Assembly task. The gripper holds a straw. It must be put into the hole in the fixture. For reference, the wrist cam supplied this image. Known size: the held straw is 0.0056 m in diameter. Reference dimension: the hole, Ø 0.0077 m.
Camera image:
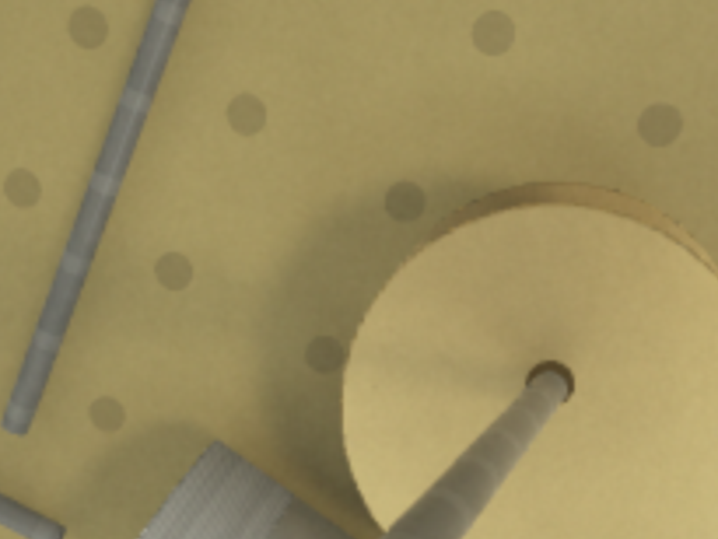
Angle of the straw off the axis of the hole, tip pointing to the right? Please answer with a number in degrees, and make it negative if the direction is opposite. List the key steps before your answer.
Tip at (549, 389)
50 mm back along its center line: (498, 449)
If it were straight, that would be at (542, 499)
The difference has a component of 46.6 px to the left
At about 8.4 px/mm, that's 46.6 / 8.4 = 5.5 mm
Its rear end leans asin(5.5 / 50) = 6° that way, so its tip points to the right
So: 6
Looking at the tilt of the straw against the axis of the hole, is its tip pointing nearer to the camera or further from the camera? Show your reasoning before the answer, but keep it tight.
Tip at (549, 389)
50 mm back along its center line: (498, 449)
If it were straight, that would be at (542, 499)
The difference has a component of 44.9 px nearer to the camera
At about 7.86 px/mm, that's 44.9 / 7.86 = 5.7 mm
Its rear end leans asin(5.7 / 50) = 7° that way, so its tip points further from the camera
So: Further
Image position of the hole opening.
(550, 384)
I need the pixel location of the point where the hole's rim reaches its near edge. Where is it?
(551, 360)
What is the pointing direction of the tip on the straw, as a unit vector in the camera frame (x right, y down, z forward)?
[0.27, -0.18, 0.95]
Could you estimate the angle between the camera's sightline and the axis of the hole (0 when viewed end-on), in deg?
15 deg
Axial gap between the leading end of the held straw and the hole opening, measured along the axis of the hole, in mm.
0.6 mm
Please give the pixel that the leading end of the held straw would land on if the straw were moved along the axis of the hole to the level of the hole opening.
(549, 388)
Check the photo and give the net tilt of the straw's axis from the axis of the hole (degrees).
9 deg
